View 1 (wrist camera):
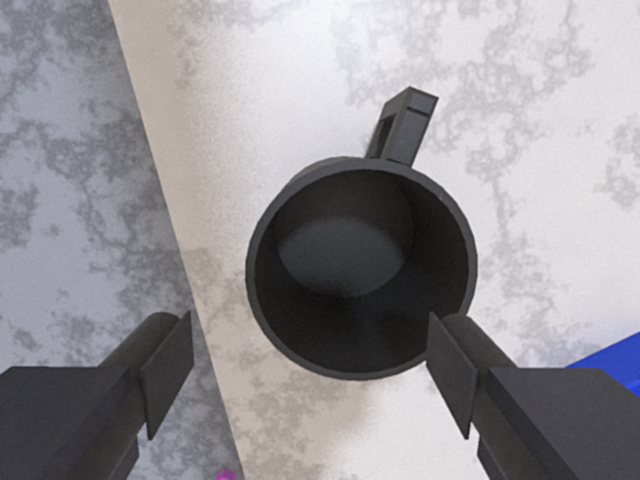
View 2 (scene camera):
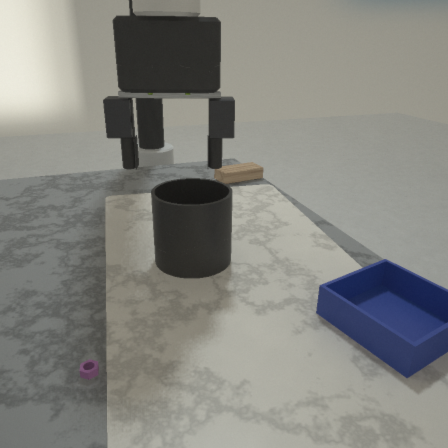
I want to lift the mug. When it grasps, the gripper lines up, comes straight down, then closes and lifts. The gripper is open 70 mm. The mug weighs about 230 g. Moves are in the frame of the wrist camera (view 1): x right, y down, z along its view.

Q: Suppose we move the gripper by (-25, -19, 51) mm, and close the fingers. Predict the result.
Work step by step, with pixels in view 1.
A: Open fingertips: (175, 264) and (336, 265)
Their height above the table: 57 mm
Way in: clear.
The fingers overlap it by 25 mm from their tips.
Width at the pads: 4 mm
Once gripped, the pads press on it about 10° from head-on.
Weight: about 230 g
Center of mass: (353, 235), 44 mm horizontally from the middle of where it's gripped
The pads can hold that.
Answer: It's held firmly, and lifts cleanly.

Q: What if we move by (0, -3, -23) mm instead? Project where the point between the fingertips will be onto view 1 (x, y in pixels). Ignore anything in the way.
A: (308, 352)

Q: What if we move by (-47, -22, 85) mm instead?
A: (226, 254)

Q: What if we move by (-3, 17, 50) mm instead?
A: (307, 347)

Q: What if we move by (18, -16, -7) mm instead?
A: (373, 289)
